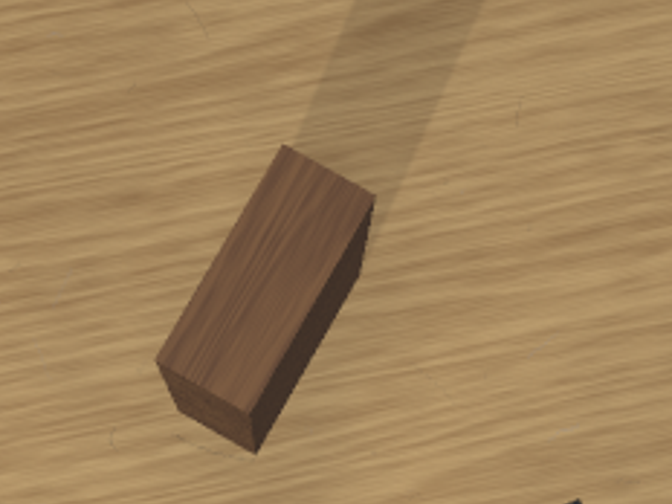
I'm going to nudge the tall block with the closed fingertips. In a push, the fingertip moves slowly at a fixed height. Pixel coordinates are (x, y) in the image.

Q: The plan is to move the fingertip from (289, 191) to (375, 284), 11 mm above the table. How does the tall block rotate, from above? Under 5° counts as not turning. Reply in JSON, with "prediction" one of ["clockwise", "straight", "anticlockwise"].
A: {"prediction": "clockwise"}
